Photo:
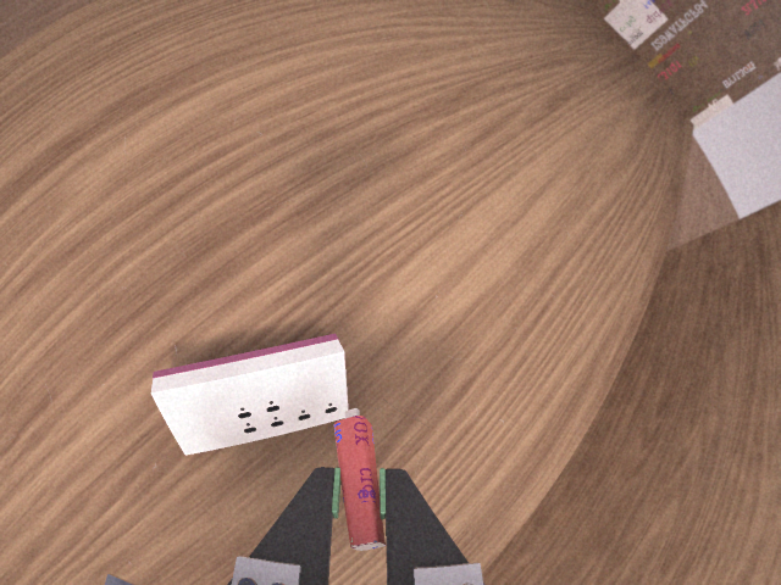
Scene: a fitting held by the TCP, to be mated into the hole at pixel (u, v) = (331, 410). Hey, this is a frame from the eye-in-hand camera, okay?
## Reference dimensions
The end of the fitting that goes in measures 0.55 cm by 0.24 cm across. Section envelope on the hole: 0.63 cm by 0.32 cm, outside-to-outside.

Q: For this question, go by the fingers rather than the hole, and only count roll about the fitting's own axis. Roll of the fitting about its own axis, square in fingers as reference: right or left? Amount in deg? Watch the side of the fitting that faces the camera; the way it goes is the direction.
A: Hard to tell from this view: somewhere between 29 degrees left and 9 degrees right. I'd look again from closer, or from another side.
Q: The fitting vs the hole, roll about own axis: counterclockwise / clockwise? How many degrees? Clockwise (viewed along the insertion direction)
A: Can't tell exactly from this view: somewhere between 4 degrees clockwise and 34 degrees counterclockwise. A closer look or another angle would help.
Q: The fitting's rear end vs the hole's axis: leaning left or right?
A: left
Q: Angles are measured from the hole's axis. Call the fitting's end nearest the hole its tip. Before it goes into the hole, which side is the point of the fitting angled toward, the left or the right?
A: It's angled toward the right.
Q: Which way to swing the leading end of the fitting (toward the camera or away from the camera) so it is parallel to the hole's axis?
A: away
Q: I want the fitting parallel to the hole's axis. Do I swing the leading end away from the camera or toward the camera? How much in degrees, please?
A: 4 degrees away
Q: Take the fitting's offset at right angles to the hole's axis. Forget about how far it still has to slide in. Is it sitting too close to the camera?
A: Yes
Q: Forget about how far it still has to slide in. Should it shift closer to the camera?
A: No
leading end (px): (351, 411)
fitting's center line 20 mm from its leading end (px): (357, 459)
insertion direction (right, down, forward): [-0.41, -0.46, 0.78]
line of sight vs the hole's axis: 49 degrees
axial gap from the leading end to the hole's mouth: 43.7 mm
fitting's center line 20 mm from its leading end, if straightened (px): (372, 452)
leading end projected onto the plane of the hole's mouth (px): (319, 343)
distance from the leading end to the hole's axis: 45.6 mm
